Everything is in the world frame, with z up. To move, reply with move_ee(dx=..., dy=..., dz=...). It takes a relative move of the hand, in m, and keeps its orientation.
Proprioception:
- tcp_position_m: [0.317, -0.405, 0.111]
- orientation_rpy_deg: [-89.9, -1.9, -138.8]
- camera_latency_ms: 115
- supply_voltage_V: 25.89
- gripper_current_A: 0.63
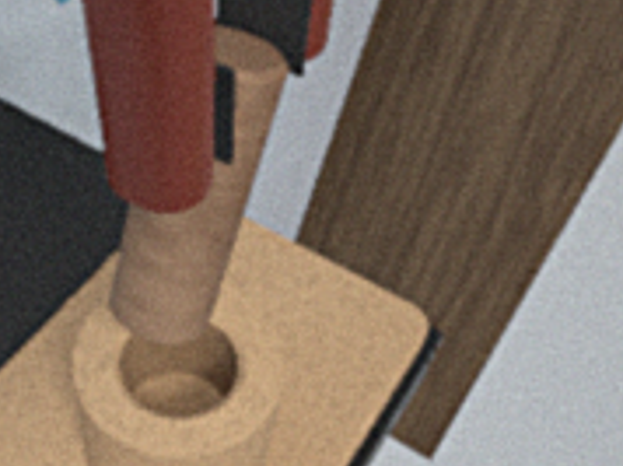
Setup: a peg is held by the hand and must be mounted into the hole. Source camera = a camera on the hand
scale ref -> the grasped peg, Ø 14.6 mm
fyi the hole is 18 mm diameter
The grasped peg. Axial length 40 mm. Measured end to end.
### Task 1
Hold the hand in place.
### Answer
move_ee(dx=0.000, dy=0.000, dz=0.000)
